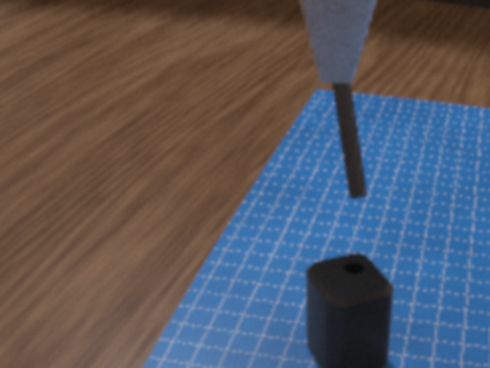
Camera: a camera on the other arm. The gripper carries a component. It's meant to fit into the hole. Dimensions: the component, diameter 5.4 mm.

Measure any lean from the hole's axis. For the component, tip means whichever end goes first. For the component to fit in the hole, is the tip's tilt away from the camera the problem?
No
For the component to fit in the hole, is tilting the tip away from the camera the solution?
Yes
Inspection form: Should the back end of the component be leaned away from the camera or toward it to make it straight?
The back end should be leaned 19.0° toward the camera.
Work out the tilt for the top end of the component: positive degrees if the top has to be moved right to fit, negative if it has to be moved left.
+11.3°
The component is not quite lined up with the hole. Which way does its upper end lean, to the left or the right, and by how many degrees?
To the left, 11.3°
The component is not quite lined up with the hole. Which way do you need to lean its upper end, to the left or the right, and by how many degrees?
To the right, 11.3°
